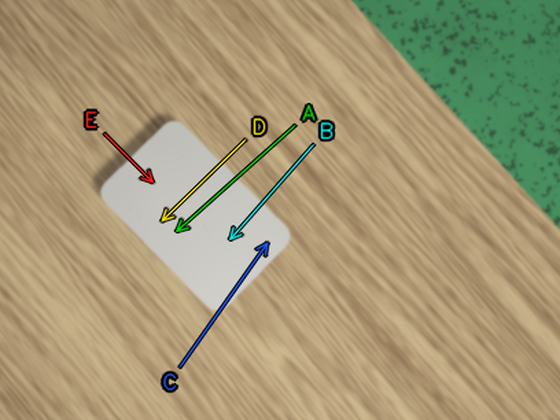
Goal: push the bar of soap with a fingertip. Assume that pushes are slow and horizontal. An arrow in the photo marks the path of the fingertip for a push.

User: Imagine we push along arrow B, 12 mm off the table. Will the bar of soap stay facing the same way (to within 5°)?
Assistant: No.
